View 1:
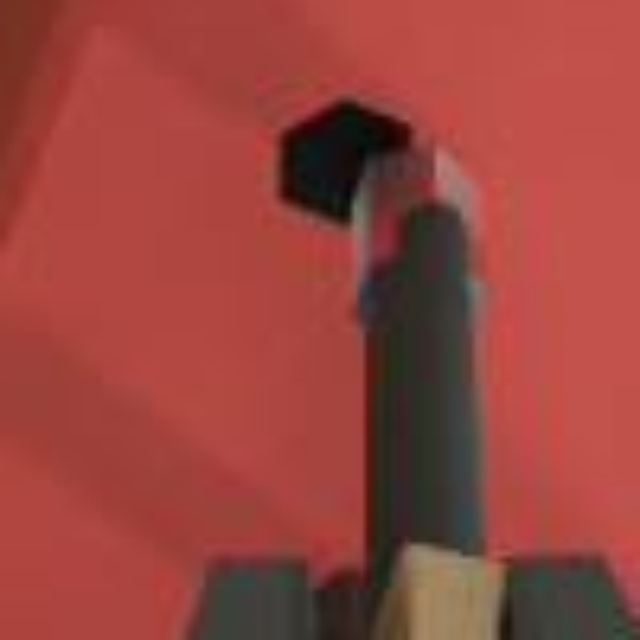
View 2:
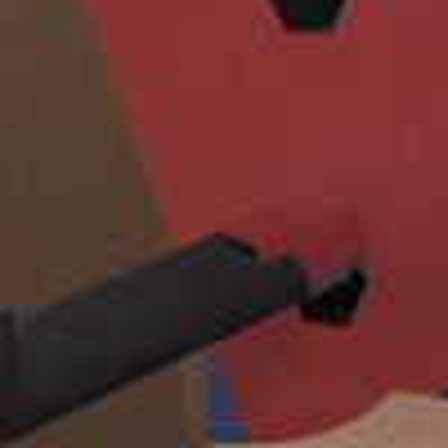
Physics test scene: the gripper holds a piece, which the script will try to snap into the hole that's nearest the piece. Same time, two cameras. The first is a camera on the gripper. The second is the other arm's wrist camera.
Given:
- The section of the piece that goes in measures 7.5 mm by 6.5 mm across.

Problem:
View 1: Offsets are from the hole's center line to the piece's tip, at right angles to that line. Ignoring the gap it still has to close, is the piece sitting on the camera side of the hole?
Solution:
No

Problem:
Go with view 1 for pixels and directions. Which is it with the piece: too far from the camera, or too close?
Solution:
Too far from the camera, 2.7 mm.

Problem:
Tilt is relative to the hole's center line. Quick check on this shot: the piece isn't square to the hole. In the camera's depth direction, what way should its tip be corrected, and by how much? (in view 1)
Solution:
Toward the camera, 4°

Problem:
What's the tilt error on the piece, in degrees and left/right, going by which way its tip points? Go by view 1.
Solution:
6° right

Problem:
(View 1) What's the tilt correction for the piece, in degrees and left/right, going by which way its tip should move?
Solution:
6° left
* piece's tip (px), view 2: x=333, y=231
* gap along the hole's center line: 0.8 mm
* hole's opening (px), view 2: x=323, y=277
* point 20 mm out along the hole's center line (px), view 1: x=390, y=378
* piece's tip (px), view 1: x=415, y=196
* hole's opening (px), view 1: x=345, y=163

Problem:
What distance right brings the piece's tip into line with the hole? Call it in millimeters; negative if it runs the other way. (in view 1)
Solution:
-3.4

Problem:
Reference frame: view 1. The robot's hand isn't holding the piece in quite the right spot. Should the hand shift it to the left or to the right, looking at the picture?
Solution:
It should shift it to the left.
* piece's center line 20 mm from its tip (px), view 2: x=145, y=318
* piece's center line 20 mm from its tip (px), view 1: x=420, y=400

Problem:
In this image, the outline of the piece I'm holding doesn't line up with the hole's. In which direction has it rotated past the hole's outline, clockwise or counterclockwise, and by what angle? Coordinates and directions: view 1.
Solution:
Clockwise, 16°.
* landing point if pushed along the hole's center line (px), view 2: x=340, y=229
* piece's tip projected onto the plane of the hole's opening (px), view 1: x=413, y=188

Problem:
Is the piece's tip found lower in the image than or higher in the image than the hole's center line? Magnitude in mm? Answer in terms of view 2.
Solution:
3.1 mm higher

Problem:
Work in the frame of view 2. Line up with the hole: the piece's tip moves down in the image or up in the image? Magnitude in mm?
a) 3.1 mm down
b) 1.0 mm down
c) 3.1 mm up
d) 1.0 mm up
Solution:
a

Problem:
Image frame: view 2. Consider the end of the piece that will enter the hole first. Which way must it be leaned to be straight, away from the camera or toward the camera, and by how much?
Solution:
Away from the camera, 5°

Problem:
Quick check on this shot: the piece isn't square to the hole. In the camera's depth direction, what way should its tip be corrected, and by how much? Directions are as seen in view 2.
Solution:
Away from the camera, 5°
